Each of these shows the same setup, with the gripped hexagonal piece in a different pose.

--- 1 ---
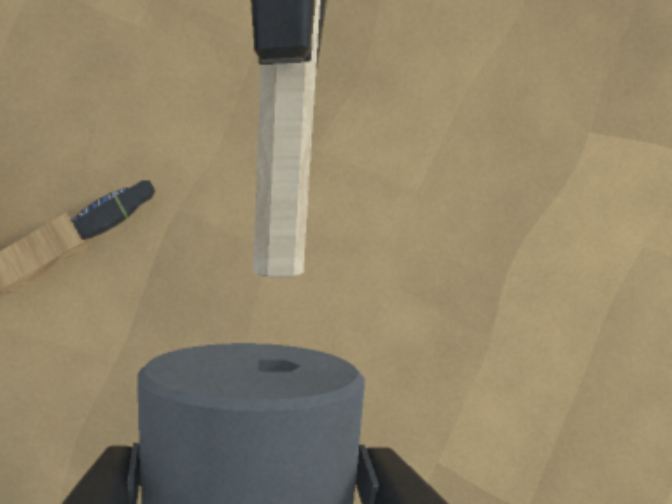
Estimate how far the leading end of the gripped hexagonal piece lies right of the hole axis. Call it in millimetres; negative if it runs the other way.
0.0

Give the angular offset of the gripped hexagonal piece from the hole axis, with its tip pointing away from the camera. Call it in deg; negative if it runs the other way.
0

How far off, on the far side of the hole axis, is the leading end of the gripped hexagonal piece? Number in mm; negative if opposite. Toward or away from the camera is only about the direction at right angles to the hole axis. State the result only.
-0.7

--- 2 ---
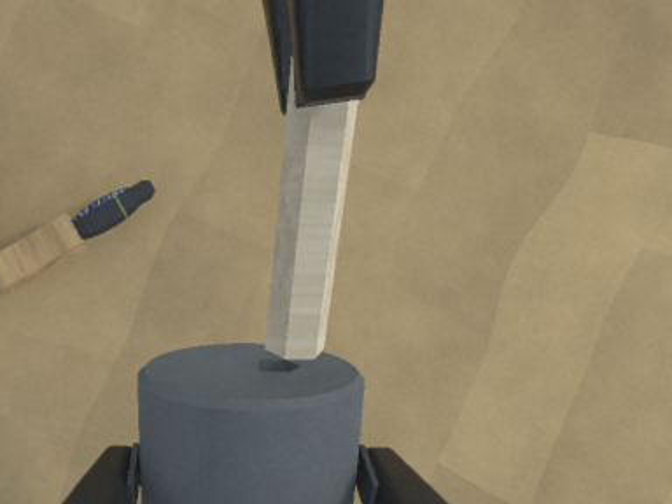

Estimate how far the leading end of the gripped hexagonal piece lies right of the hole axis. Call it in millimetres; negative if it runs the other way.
4.0

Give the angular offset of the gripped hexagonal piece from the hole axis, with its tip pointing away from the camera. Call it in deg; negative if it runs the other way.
8

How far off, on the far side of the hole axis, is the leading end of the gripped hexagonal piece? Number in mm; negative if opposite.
-28.4

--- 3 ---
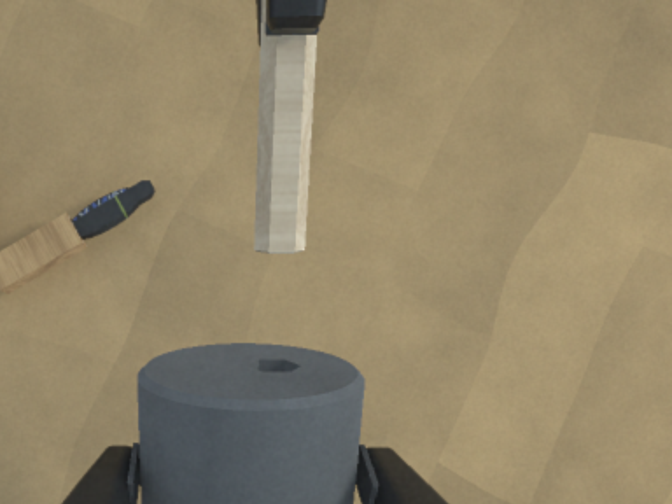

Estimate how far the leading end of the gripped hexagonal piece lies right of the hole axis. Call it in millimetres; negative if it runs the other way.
0.0

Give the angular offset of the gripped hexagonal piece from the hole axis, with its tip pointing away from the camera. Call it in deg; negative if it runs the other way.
0

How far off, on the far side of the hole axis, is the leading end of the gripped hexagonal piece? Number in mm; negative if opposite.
0.0

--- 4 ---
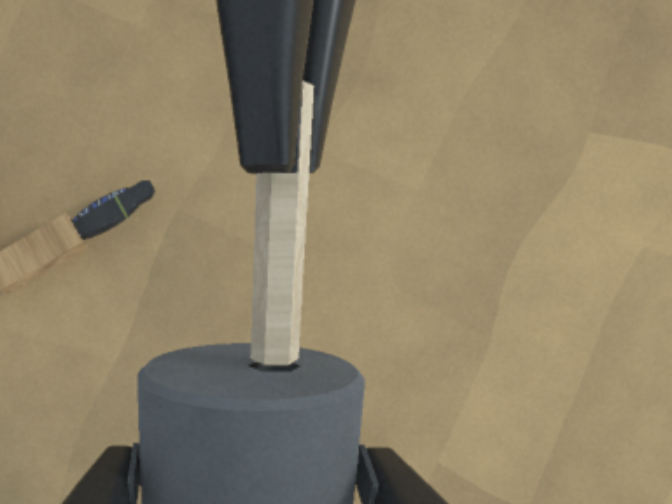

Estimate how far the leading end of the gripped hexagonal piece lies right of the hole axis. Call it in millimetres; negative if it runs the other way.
0.0

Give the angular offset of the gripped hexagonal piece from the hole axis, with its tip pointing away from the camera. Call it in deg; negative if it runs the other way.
0

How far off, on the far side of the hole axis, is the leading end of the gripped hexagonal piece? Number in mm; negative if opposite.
-0.1

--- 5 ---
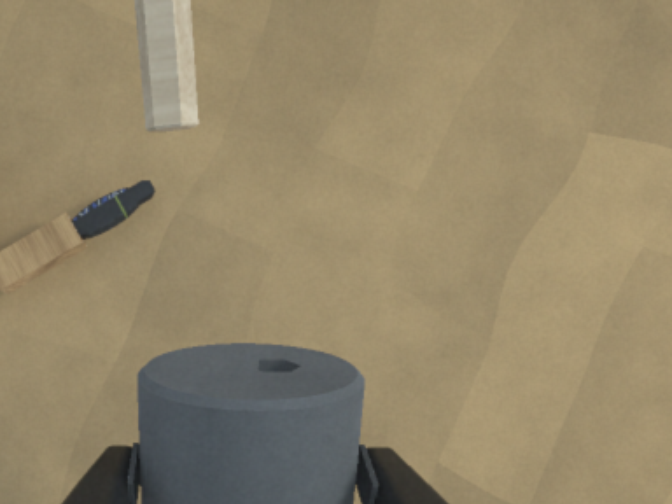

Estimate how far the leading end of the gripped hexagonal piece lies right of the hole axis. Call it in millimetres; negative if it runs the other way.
-23.5

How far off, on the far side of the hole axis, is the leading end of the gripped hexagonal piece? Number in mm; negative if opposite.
-2.2

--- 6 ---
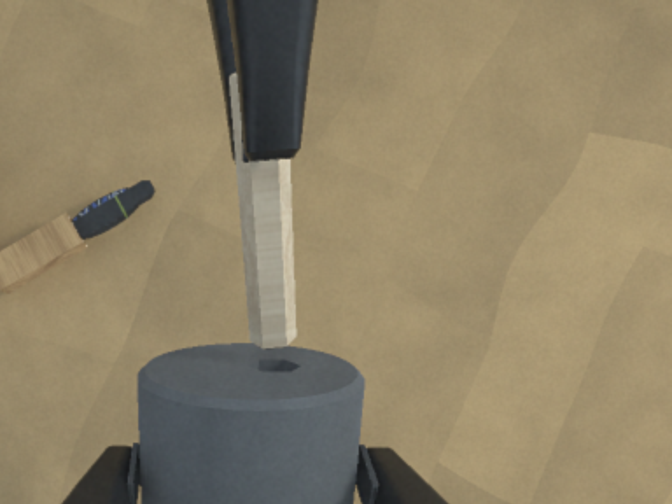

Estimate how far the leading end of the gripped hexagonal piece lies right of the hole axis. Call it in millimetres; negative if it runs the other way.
-0.5

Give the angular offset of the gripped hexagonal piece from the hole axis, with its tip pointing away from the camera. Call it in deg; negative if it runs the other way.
13

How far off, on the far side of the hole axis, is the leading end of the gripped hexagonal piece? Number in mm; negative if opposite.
5.6
